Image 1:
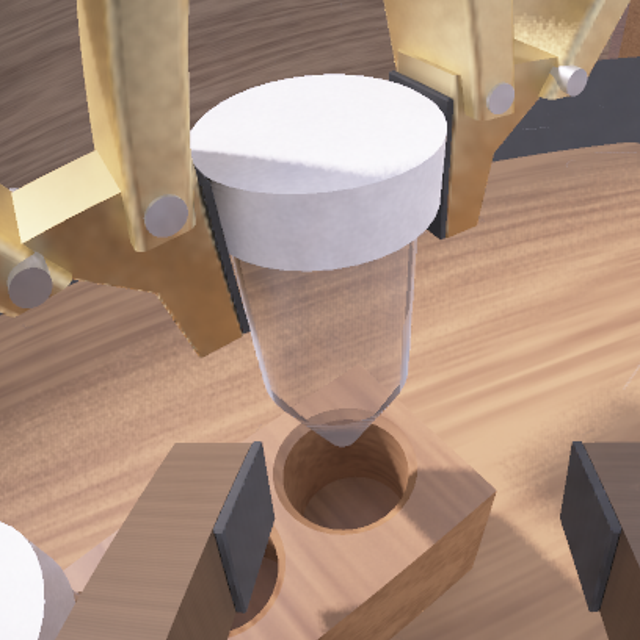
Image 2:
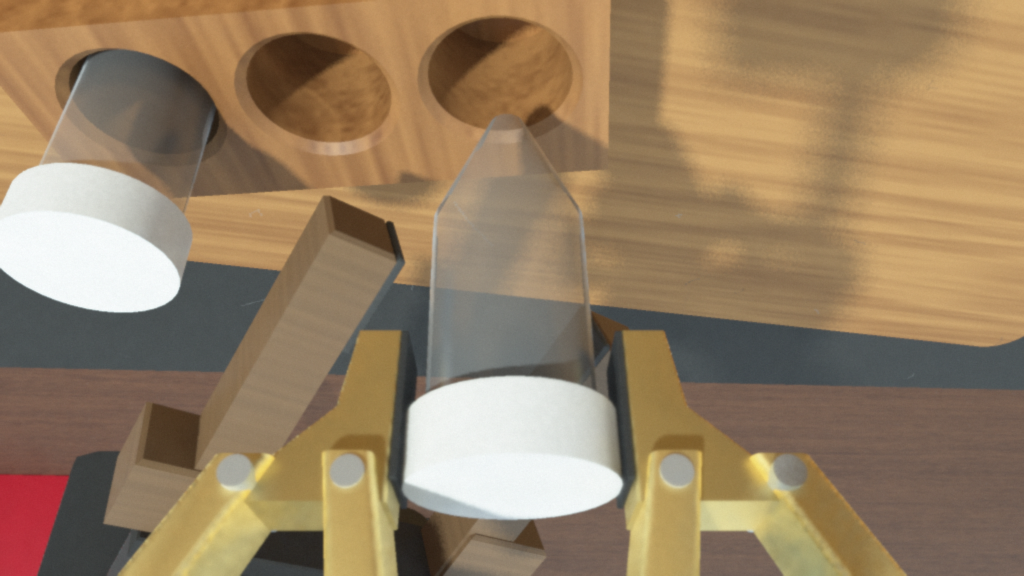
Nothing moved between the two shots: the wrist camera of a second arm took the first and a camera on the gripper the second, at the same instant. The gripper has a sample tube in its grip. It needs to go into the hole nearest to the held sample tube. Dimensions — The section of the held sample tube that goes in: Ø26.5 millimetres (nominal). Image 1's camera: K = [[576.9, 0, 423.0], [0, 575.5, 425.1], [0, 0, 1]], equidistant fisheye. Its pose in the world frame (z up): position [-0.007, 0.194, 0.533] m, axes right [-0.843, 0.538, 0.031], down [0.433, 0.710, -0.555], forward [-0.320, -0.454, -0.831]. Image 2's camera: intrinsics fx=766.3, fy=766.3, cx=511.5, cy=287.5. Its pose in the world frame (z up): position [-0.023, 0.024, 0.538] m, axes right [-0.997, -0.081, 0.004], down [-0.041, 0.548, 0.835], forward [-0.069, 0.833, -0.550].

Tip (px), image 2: (506, 126)
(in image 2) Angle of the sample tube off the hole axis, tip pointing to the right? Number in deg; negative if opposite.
-1
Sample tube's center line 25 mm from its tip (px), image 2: (508, 231)
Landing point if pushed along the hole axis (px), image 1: (347, 462)
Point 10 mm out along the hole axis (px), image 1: (340, 444)
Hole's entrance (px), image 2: (500, 85)
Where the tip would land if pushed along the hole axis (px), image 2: (506, 82)
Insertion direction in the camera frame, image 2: [0.00, -0.84, 0.55]
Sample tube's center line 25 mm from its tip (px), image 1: (334, 359)
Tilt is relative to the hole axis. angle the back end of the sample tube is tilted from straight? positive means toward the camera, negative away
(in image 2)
-2°
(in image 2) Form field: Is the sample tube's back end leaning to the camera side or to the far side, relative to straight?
The back end leans 2° to the far side.
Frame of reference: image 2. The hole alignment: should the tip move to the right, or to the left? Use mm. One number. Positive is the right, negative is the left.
-1.3
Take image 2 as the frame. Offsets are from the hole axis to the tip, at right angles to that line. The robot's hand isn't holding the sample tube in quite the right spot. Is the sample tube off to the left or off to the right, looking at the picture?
It's off to the right.
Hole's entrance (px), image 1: (344, 467)
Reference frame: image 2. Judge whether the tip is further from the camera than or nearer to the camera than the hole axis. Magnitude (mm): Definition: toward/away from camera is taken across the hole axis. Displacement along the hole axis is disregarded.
Nearer, 0.8 mm
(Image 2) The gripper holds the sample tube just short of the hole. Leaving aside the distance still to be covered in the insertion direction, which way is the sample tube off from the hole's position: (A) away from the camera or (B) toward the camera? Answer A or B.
B
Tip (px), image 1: (342, 433)
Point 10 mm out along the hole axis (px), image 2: (500, 120)
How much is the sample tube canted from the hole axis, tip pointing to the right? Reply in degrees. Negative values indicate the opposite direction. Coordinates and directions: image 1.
-1
